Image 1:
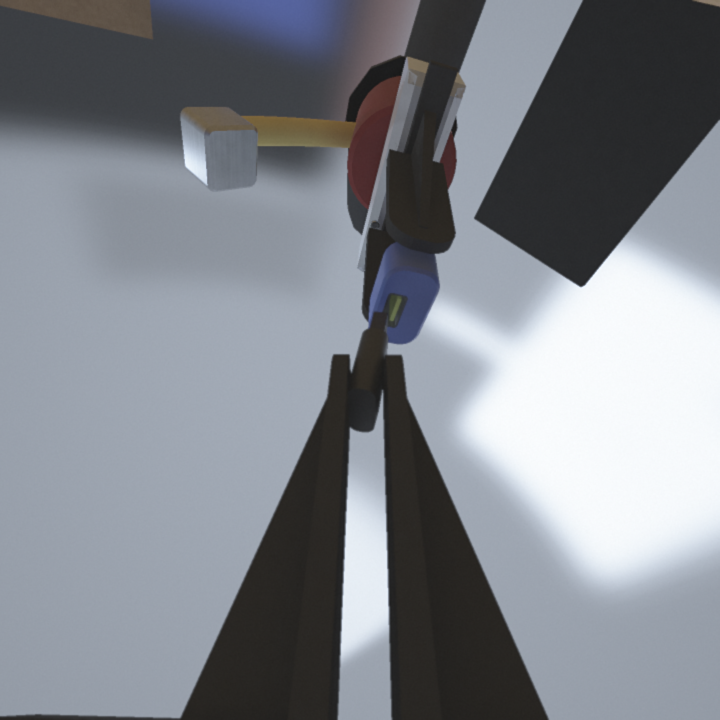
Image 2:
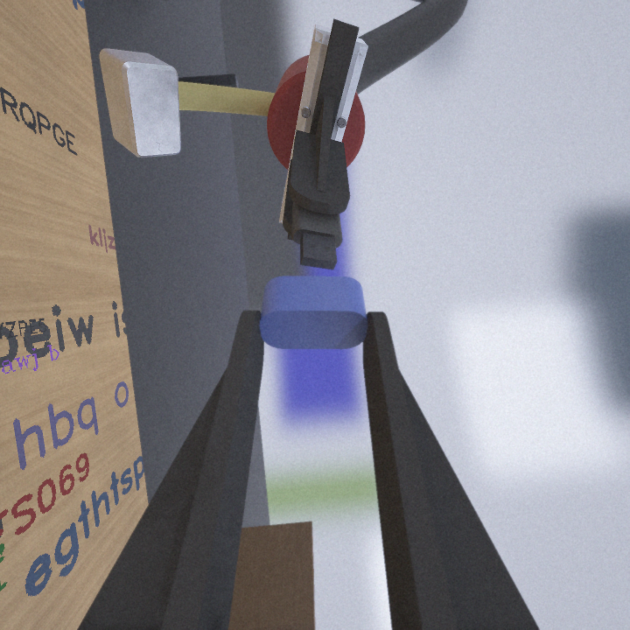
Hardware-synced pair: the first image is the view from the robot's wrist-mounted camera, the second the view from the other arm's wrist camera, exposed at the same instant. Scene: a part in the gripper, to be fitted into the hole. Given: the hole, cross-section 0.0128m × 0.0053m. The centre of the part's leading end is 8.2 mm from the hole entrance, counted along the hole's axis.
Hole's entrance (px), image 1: x=392, y=311
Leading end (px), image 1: x=380, y=326
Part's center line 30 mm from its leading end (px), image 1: x=364, y=397
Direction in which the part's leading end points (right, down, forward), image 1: [0.18, -0.68, 0.72]
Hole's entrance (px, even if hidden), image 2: x=316, y=288
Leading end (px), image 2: x=318, y=263
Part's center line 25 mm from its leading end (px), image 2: x=316, y=216
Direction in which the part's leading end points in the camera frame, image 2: [0.03, 0.81, -0.58]
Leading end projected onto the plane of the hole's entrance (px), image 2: x=319, y=279
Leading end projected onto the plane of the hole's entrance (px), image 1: x=380, y=310
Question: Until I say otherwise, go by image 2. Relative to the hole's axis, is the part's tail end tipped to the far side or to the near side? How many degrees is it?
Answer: Near side, 7 deg
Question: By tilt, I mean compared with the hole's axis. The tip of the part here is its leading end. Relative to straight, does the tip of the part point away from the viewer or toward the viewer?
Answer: away
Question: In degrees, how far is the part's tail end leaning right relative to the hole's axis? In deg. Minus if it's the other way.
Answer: -1
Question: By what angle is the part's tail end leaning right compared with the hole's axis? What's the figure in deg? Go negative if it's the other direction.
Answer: -1
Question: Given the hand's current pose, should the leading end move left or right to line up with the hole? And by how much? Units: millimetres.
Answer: Left, 1.0 mm
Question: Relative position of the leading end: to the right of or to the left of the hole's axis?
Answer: Right
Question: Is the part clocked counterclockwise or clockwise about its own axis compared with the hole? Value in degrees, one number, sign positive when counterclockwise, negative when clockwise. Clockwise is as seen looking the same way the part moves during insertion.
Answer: 13
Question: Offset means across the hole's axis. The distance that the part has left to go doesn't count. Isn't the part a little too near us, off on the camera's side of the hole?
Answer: Yes
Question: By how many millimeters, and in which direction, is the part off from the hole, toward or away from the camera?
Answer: 3.8 mm toward the camera
